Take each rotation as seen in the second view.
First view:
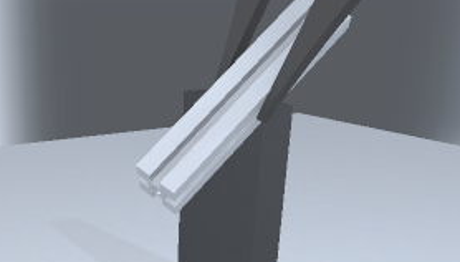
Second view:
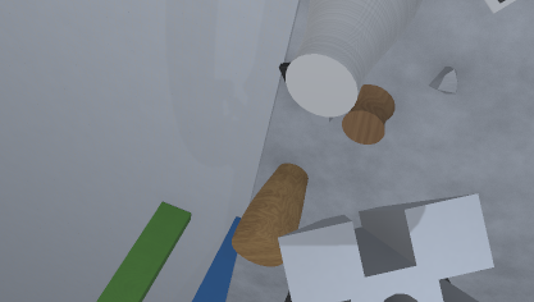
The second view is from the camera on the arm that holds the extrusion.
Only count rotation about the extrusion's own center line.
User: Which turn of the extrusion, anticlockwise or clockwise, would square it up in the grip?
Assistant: Clockwise
